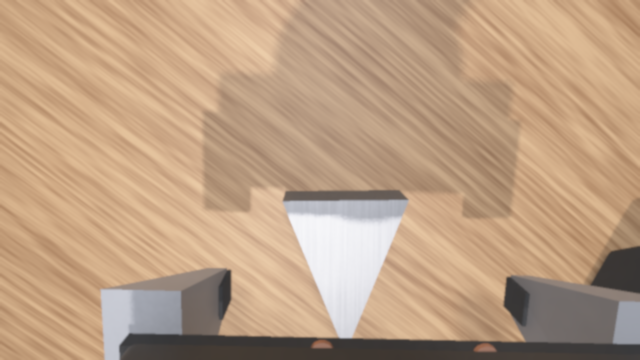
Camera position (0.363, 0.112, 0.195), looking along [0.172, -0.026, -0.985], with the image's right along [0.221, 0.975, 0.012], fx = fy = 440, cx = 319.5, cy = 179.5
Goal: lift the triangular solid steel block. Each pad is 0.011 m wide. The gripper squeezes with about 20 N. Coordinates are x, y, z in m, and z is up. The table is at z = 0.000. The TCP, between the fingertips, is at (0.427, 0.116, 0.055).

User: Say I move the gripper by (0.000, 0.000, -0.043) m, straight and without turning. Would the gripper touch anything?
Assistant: No

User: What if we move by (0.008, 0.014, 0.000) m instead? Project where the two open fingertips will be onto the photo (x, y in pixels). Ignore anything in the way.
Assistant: (278, 296) and (548, 302)

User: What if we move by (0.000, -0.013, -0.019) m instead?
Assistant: (207, 271) and (449, 277)

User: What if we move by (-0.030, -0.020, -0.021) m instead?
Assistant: (168, 198) and (414, 205)

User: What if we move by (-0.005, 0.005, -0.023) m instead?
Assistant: (250, 244) and (488, 250)

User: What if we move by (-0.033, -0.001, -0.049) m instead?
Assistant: (231, 167) and (443, 173)

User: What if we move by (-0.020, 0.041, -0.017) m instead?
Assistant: (334, 191) and (586, 198)
